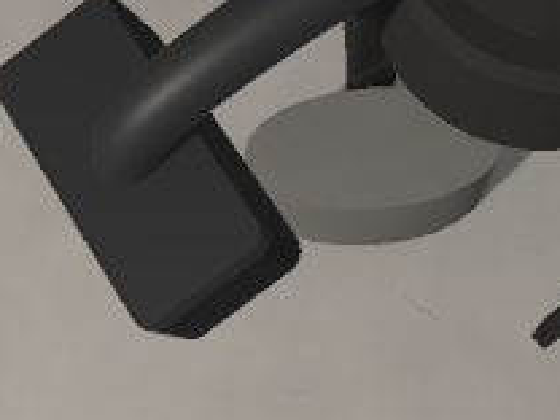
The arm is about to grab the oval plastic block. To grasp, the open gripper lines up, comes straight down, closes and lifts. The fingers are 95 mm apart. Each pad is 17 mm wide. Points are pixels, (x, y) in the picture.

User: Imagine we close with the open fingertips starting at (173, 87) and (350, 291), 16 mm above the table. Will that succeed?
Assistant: No
